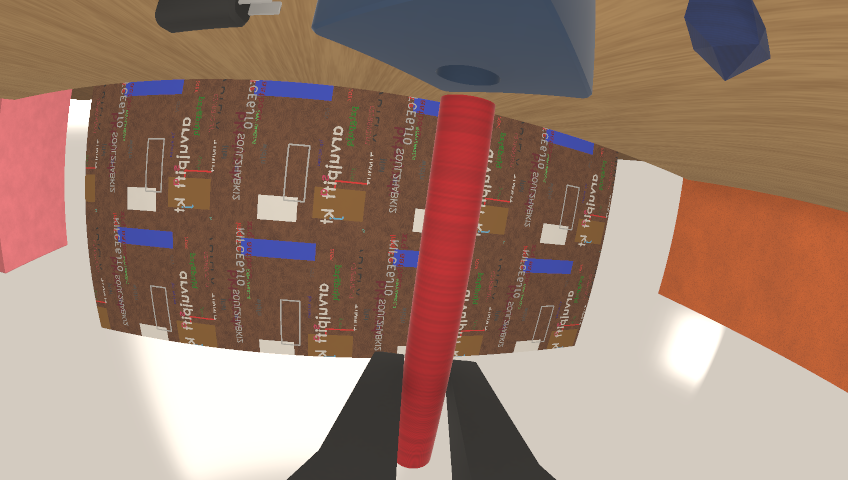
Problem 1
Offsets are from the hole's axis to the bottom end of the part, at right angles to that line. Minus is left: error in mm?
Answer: 0.6 mm
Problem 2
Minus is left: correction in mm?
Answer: -0.6 mm
